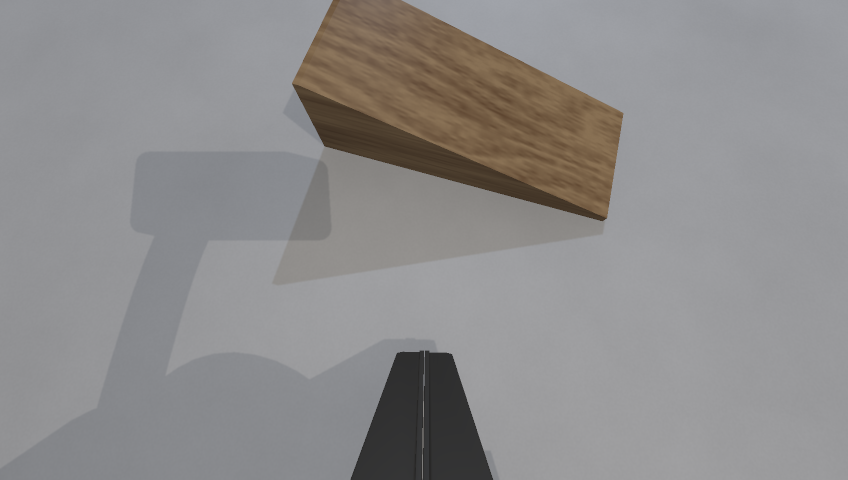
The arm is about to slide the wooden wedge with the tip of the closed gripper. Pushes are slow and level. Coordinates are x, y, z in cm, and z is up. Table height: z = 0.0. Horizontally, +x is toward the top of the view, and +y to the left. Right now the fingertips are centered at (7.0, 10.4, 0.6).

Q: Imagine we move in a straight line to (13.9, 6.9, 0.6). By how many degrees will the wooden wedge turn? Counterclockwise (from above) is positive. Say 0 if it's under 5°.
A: 20

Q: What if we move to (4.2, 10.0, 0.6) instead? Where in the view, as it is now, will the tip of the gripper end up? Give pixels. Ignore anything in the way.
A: (440, 473)

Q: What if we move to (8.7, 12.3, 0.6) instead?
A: (361, 302)

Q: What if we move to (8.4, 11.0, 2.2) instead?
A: (402, 308)
